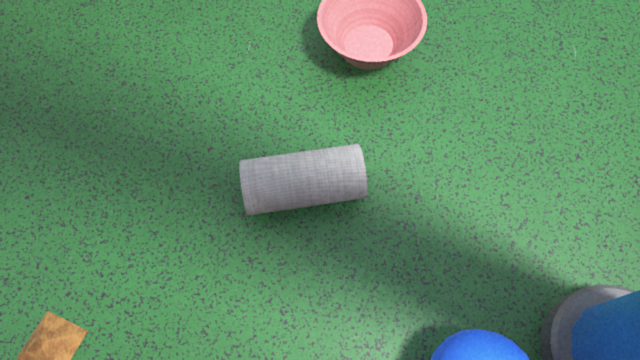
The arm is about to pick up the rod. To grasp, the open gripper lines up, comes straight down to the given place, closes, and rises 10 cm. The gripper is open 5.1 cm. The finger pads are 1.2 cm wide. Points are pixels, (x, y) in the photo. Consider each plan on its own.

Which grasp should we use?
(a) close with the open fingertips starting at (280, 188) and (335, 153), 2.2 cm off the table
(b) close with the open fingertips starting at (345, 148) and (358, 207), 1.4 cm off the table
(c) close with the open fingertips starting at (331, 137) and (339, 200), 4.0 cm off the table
(b)

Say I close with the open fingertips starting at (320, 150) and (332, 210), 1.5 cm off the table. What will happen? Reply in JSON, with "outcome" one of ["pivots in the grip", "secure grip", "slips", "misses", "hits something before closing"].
{"outcome": "secure grip"}

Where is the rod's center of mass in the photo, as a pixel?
(303, 179)

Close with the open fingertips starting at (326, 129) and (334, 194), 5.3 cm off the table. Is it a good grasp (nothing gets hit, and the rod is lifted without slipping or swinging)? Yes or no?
No

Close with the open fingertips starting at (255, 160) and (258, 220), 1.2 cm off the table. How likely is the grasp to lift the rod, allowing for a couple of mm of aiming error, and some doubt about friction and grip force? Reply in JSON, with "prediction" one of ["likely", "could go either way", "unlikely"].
{"prediction": "likely"}

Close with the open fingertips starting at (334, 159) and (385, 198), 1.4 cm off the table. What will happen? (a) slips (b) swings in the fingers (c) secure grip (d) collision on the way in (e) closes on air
d

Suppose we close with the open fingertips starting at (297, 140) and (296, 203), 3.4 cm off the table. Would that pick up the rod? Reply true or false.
false

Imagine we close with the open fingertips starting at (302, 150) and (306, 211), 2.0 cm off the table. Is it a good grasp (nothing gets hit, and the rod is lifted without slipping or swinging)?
Yes

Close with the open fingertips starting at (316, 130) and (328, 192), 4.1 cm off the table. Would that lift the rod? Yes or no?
No

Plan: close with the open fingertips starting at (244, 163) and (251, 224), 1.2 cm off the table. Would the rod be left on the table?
No

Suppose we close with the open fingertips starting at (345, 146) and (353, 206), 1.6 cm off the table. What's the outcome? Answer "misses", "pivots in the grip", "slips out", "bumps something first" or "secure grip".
secure grip
